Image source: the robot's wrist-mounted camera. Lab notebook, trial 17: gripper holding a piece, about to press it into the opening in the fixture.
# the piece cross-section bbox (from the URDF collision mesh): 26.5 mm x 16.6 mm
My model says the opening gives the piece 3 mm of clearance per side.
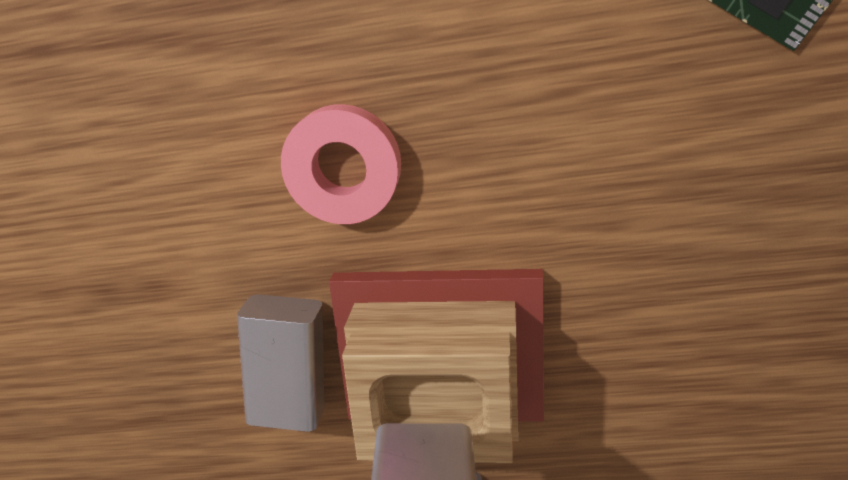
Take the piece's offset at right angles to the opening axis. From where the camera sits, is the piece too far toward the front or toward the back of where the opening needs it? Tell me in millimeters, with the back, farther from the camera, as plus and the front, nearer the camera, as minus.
-1.0 mm
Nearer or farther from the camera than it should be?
nearer
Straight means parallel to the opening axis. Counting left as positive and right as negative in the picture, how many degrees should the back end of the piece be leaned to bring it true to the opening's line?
6°
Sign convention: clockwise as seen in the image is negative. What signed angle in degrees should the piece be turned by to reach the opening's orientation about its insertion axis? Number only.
4
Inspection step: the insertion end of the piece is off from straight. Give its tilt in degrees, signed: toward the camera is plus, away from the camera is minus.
-3°
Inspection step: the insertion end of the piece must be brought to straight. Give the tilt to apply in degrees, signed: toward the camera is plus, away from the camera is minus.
3°
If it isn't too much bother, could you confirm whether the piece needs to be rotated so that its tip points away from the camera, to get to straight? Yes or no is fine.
No
